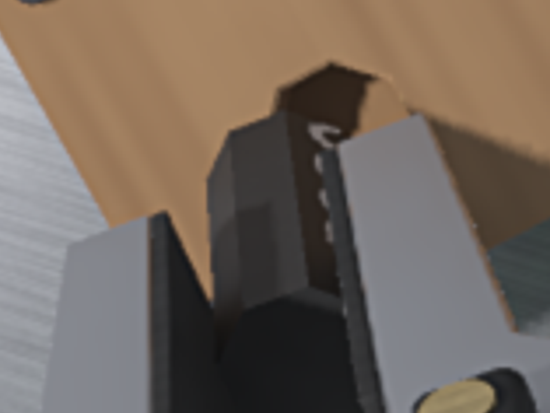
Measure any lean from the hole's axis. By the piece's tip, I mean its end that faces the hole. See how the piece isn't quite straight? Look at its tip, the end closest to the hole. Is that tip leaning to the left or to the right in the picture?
Left
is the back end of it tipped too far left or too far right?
right
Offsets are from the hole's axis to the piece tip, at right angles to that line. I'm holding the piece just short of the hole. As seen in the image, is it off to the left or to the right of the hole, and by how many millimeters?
To the left, 4 mm
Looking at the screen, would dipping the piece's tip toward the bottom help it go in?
Yes
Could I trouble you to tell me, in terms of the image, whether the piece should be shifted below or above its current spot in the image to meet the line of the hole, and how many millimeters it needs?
Above, 2 mm
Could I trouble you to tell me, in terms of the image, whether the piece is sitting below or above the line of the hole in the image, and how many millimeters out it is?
Below, 2 mm
